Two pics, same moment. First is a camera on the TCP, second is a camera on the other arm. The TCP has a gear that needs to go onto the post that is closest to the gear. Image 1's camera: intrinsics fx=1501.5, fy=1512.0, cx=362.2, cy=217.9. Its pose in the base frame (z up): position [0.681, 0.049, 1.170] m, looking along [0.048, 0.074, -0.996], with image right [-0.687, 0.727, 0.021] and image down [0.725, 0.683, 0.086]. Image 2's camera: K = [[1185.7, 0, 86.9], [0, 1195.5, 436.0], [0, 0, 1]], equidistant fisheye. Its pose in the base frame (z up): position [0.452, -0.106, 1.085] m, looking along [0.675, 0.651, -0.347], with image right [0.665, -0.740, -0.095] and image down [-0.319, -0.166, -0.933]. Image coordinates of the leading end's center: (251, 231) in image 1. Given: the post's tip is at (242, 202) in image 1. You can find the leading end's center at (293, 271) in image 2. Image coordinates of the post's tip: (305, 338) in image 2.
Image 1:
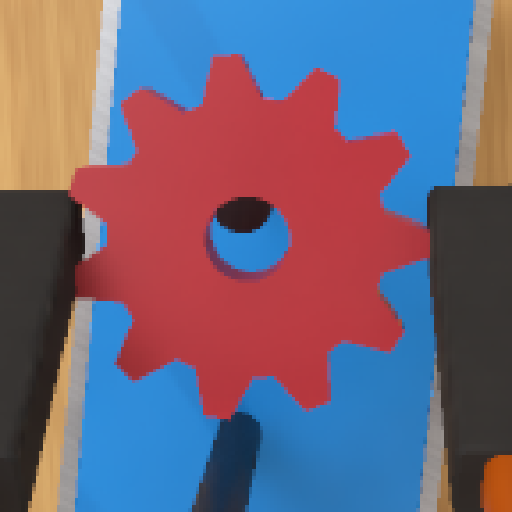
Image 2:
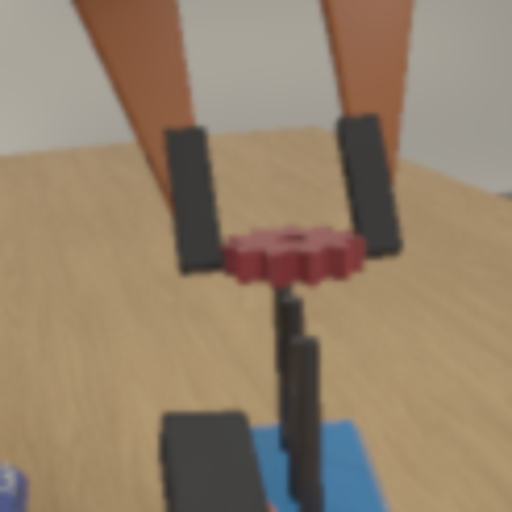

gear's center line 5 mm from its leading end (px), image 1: (249, 235)
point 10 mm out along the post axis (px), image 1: (236, 209)
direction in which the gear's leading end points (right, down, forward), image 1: [-0.02, -0.09, 1.00]
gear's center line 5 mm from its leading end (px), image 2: (292, 251)
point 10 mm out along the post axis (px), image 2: (304, 300)
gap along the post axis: 17 mm
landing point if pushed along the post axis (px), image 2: (296, 337)
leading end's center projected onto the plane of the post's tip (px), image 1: (259, 216)

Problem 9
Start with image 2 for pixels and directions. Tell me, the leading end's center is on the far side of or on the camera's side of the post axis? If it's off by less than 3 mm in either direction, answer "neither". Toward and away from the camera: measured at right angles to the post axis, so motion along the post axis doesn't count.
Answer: neither

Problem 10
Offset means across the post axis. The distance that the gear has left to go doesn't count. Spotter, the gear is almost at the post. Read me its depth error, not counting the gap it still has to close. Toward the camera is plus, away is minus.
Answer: -1 mm

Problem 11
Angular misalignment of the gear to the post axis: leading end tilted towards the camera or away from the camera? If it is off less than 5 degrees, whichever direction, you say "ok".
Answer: ok

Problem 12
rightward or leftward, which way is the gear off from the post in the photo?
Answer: leftward

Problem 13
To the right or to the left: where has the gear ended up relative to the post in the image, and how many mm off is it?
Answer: To the left, 2 mm
